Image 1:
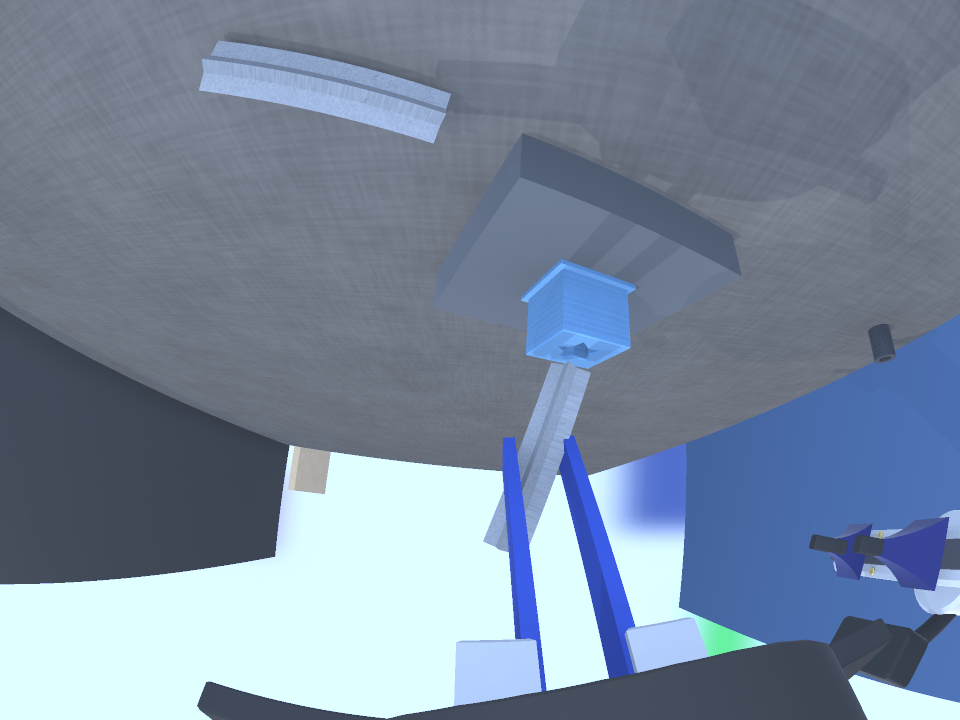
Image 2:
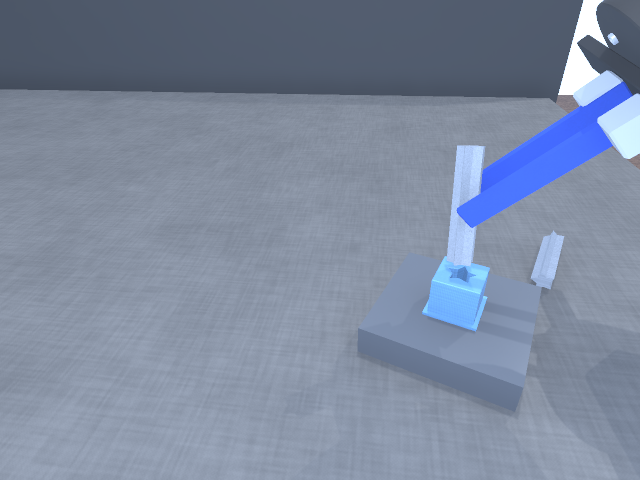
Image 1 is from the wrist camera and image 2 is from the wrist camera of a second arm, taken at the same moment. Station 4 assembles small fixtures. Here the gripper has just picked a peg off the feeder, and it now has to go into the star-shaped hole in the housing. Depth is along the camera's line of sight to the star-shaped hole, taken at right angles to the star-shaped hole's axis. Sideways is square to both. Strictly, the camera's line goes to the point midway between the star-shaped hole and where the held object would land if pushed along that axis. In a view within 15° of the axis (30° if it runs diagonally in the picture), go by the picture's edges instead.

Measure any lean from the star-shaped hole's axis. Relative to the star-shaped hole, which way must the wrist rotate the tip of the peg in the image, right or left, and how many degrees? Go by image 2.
Left, 4.5 degrees
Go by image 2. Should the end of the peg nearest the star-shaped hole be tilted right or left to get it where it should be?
left
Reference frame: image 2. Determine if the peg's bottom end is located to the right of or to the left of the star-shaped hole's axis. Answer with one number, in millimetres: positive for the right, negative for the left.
-2
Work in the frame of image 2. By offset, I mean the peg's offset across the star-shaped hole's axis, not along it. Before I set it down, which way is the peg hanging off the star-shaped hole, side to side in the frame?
Left
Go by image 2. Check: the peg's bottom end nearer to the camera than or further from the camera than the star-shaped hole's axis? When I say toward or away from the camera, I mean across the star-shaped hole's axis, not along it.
further
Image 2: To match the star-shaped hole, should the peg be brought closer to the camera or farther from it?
Closer
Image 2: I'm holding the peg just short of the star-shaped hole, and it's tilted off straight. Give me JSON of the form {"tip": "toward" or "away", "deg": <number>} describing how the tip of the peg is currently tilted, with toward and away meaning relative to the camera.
{"tip": "toward", "deg": 16.0}
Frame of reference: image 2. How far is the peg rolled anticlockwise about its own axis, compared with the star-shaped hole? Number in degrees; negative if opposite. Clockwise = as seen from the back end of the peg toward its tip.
+20.7
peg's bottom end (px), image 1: [571, 370]
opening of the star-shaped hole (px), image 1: [576, 352]
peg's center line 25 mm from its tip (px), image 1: [545, 445]
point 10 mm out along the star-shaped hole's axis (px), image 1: [576, 382]
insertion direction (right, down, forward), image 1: [0.09, -0.94, 0.33]
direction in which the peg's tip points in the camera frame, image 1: [0.37, -0.88, 0.30]
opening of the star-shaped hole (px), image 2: [461, 273]
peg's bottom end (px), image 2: [460, 262]
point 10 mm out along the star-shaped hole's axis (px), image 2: [464, 257]
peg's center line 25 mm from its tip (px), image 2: [465, 213]
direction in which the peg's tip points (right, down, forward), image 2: [-0.01, 0.96, 0.26]
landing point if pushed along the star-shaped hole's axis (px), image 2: [458, 271]
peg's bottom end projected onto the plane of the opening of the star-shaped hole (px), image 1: [571, 353]
